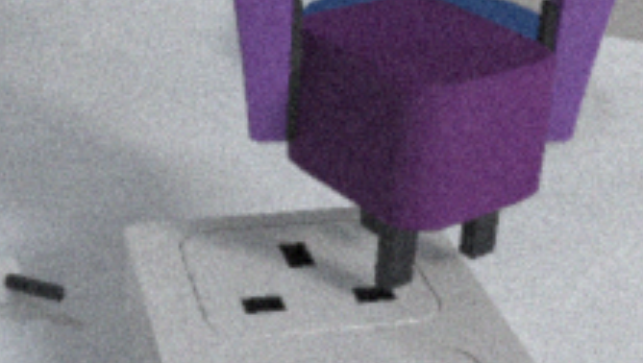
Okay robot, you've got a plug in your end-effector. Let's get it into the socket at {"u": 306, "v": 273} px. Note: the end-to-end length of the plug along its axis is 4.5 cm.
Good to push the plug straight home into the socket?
Not yet. Twist the plug 22 degrees clockwise, as seen from its back end. Shift the plug 18.8 mm to the left and 6.2 mm toward the viewer. Then slide it straight in.

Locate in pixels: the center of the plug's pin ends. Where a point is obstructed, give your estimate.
(403, 247)

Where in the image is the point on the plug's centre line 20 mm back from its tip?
(413, 157)

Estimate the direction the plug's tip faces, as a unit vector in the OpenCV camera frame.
[-0.02, 0.87, 0.50]

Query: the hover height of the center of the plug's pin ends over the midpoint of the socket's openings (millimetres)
4.2

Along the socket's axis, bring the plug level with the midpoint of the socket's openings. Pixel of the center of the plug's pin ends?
(401, 266)

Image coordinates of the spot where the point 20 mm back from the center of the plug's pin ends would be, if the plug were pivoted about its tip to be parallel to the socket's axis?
(413, 157)
